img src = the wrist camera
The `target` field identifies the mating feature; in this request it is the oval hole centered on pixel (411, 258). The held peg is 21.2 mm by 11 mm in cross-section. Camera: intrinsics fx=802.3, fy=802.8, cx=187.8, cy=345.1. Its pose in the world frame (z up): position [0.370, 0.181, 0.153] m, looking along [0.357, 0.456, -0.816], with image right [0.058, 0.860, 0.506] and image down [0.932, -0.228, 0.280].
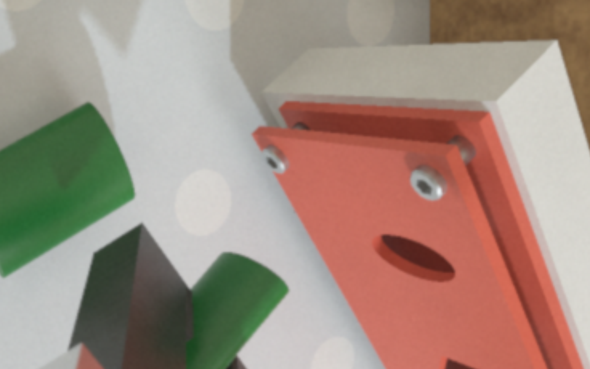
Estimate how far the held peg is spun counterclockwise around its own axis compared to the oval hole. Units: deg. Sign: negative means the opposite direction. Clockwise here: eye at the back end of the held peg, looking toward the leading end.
+9
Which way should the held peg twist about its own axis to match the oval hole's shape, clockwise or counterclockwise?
clockwise
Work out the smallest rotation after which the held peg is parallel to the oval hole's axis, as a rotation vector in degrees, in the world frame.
[0, 0, -6]
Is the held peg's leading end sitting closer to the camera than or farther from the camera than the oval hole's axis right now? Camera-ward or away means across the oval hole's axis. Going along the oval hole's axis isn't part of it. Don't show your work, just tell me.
closer
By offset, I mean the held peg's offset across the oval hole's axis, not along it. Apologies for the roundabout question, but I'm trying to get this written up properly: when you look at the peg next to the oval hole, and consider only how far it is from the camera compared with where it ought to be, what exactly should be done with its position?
Move it farther from the camera
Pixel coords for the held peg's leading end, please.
x=252, y=273
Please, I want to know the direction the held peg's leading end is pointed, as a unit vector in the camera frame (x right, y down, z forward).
[0.64, -0.76, 0.14]
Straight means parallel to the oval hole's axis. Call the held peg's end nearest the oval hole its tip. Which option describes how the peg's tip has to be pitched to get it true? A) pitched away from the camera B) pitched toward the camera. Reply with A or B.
A
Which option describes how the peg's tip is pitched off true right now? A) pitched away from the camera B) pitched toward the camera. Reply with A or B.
B
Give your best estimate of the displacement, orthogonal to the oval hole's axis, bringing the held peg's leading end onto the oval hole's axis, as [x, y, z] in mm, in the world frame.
[19.4, 12.2, 1.3]
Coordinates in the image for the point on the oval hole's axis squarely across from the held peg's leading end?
x=312, y=361
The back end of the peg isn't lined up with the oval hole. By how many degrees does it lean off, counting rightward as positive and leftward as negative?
+5°
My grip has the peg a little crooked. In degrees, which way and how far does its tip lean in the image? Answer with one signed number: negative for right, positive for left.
5°
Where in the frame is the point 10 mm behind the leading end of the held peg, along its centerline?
x=216, y=316
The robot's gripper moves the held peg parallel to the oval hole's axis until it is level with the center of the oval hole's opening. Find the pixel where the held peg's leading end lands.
x=361, y=165
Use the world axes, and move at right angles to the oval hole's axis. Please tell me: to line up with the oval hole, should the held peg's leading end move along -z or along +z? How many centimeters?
0.13 cm +z
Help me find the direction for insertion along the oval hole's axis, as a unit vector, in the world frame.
[-0.53, 0.85, 0.00]
